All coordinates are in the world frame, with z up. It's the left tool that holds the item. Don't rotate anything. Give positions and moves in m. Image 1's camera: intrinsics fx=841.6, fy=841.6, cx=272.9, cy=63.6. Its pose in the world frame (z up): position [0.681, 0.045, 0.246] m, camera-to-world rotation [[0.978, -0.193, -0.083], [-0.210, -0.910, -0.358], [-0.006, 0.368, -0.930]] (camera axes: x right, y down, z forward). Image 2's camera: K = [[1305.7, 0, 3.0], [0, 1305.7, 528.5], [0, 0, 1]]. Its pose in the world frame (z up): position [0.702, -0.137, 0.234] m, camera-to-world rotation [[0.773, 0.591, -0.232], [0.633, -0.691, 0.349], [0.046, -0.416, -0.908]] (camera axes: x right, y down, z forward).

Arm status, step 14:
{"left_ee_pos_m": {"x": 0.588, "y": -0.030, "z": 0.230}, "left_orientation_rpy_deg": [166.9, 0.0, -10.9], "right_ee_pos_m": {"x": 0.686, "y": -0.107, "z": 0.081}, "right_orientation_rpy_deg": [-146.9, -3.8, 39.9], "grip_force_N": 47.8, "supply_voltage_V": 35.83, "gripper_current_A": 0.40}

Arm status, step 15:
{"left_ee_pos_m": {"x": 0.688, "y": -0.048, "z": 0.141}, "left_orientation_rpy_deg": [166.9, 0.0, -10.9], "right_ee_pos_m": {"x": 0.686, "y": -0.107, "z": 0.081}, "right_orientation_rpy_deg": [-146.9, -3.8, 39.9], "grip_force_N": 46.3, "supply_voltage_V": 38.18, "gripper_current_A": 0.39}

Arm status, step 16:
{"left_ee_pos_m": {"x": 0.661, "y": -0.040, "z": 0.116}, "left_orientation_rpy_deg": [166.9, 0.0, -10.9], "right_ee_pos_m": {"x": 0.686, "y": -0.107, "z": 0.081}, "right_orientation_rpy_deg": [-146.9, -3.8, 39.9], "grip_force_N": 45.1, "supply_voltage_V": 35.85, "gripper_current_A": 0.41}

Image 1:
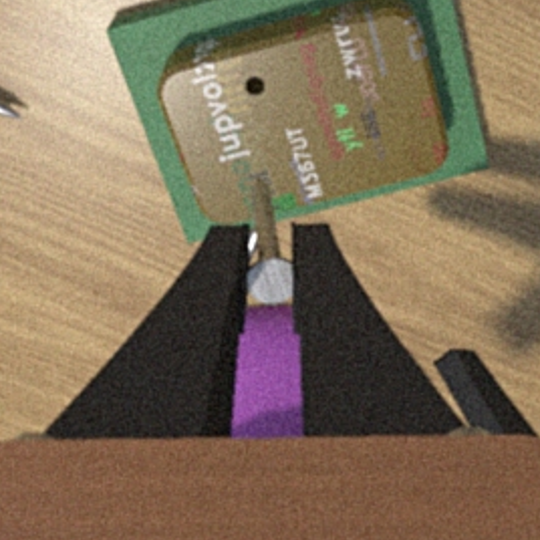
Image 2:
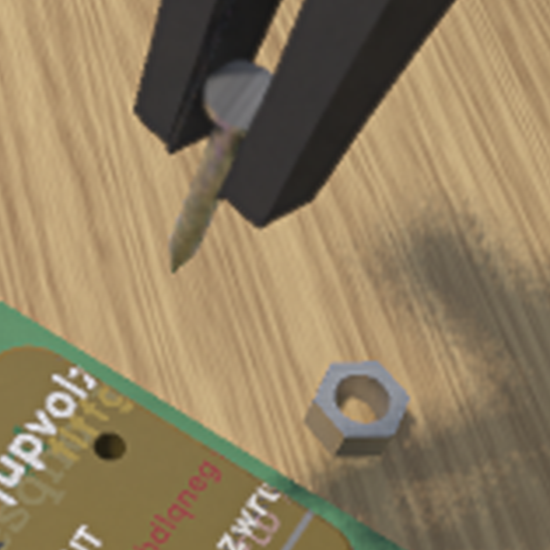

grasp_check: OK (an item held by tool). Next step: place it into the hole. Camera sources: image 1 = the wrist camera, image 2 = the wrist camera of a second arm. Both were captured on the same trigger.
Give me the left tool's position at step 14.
{"x": 0.588, "y": -0.030, "z": 0.230}
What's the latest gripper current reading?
0.41 A
